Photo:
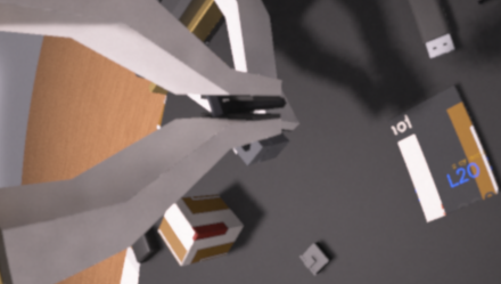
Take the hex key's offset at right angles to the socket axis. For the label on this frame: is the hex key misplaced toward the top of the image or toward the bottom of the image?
Top
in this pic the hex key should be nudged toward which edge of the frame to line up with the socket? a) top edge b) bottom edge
b
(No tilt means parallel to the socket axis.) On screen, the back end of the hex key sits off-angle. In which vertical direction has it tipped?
Down
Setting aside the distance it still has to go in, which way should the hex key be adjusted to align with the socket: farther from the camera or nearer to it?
Farther
